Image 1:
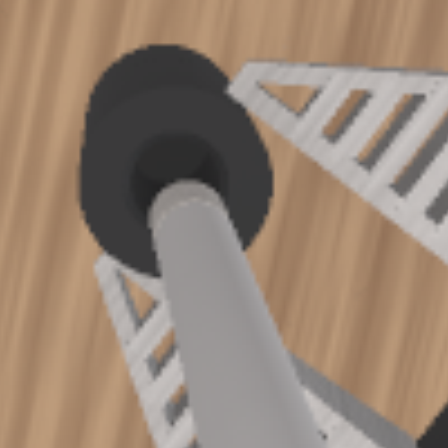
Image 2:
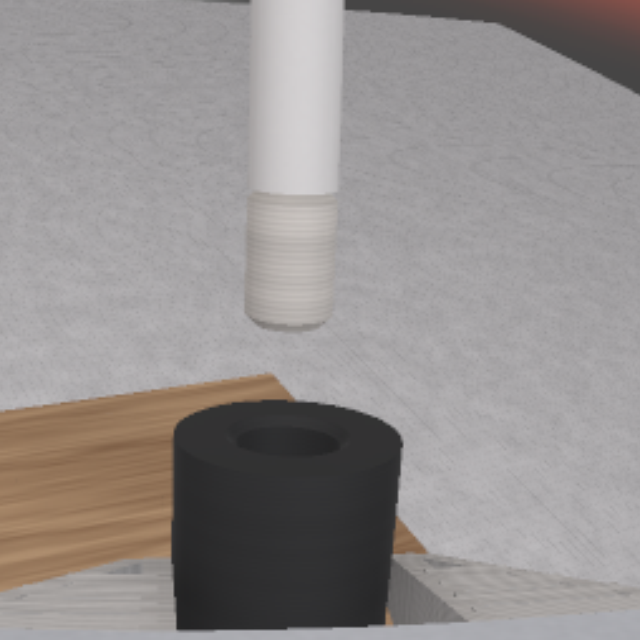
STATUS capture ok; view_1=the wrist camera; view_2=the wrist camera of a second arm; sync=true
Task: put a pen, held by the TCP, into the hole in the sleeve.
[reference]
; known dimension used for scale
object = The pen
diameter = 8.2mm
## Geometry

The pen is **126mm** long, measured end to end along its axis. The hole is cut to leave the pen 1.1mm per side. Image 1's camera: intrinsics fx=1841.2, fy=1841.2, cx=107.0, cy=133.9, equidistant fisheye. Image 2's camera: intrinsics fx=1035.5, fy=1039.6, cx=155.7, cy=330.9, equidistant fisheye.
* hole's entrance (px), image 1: [175, 184]
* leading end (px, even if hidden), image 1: [187, 216]
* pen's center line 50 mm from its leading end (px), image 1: [227, 341]
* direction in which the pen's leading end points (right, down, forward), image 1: [-0.02, -0.16, 0.99]
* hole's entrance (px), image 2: [288, 434]
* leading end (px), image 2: [287, 323]
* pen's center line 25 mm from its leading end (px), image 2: [296, 49]
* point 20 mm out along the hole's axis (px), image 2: [296, 229]
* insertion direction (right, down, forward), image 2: [-0.01, 0.97, 0.24]
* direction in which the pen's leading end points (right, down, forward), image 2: [-0.01, 0.96, 0.27]
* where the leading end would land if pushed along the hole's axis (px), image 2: [282, 440]
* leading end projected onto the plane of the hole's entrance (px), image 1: [183, 198]

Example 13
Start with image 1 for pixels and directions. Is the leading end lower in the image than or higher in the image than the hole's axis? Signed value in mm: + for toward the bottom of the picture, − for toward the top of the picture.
2

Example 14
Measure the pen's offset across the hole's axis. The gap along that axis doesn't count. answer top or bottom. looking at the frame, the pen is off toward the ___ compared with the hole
bottom

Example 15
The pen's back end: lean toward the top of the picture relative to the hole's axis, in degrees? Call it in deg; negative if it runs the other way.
-1

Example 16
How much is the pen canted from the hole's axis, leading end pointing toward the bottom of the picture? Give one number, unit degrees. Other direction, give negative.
-1

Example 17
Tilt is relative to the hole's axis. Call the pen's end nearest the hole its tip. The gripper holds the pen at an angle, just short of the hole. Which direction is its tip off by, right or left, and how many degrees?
Left, 2 degrees

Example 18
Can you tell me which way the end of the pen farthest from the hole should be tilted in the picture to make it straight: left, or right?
Left

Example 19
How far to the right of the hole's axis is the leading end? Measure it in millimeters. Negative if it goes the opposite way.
1

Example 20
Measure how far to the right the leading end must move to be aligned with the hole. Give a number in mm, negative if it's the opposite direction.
-1
